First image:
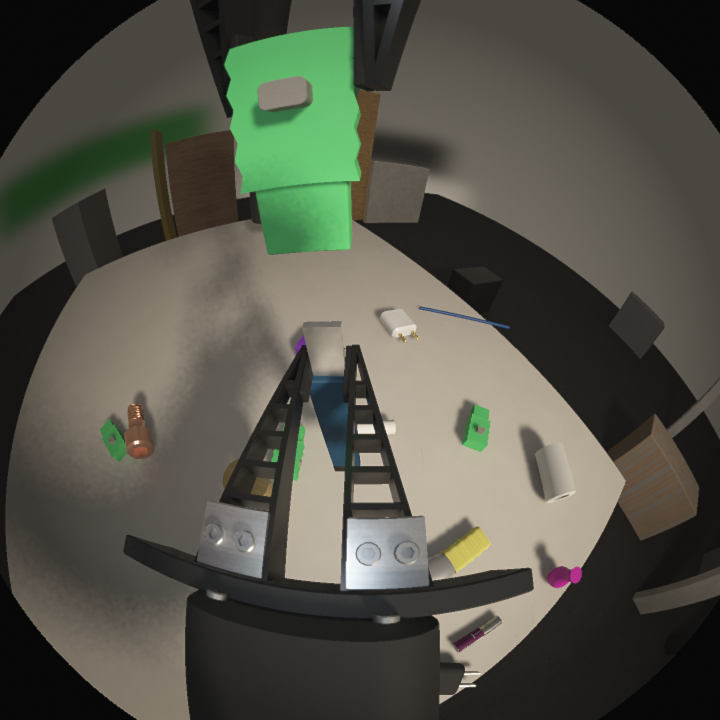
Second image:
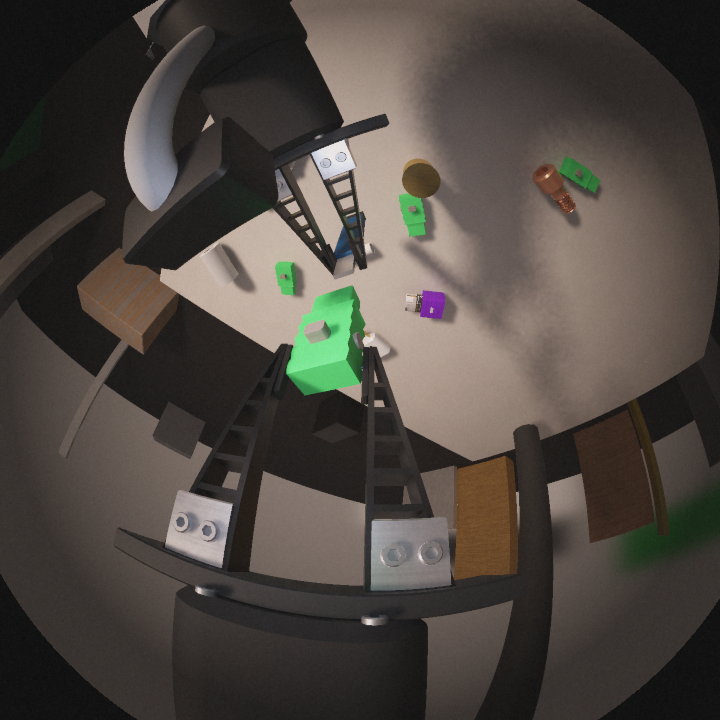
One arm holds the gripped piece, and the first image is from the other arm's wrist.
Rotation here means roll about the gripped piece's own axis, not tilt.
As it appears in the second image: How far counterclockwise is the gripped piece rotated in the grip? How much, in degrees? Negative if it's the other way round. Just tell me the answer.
+22

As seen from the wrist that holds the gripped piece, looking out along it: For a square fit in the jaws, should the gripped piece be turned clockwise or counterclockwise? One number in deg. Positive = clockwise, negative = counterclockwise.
+22

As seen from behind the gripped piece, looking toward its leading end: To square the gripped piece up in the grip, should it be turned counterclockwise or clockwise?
Clockwise

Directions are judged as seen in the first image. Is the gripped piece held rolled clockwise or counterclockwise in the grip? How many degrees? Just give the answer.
Counterclockwise, 22°
